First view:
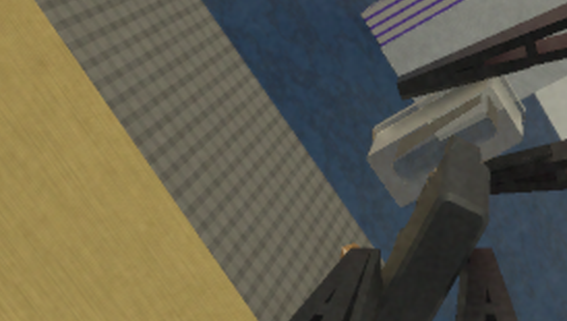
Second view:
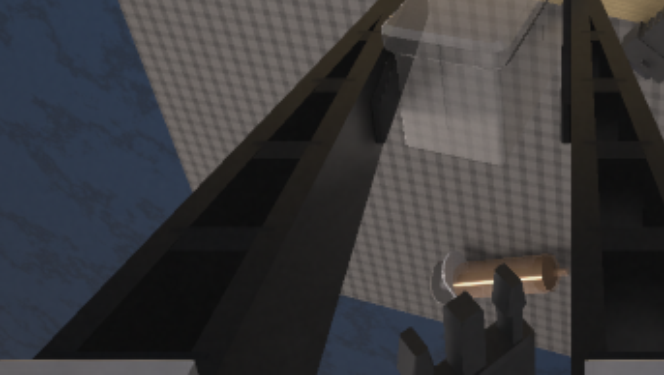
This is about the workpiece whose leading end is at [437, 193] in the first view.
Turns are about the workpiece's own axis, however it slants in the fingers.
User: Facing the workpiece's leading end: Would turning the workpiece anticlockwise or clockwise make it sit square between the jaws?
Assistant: Clockwise

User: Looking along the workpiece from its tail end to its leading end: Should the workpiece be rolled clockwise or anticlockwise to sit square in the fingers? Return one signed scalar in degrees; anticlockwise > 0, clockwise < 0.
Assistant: 29

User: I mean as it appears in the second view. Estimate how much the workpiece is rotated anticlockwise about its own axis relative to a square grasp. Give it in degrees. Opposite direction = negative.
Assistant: 29

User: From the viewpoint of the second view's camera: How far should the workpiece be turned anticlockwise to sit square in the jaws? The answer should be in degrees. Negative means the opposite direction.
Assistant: -29
